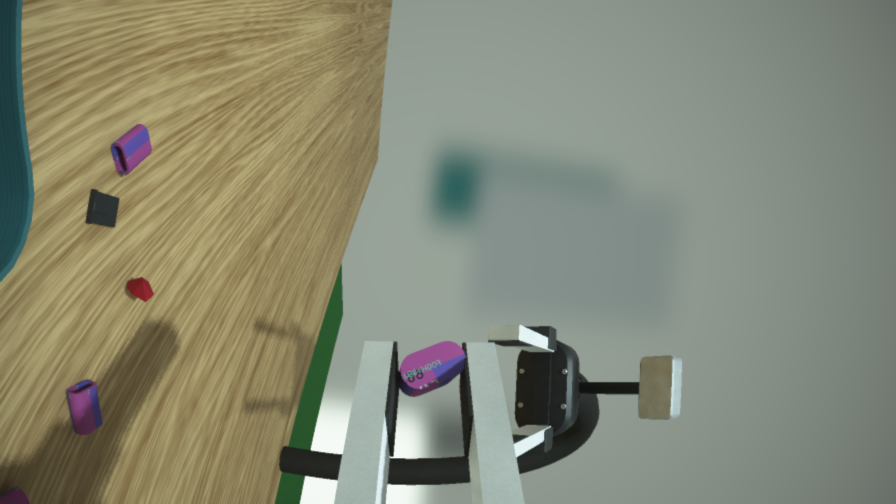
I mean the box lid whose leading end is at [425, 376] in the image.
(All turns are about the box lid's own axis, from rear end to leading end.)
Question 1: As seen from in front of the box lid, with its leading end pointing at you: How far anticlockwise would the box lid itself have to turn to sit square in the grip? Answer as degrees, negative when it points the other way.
24

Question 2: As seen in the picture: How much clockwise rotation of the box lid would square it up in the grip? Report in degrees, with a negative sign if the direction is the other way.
24

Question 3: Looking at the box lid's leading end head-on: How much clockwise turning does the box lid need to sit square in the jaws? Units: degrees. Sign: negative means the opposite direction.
-24
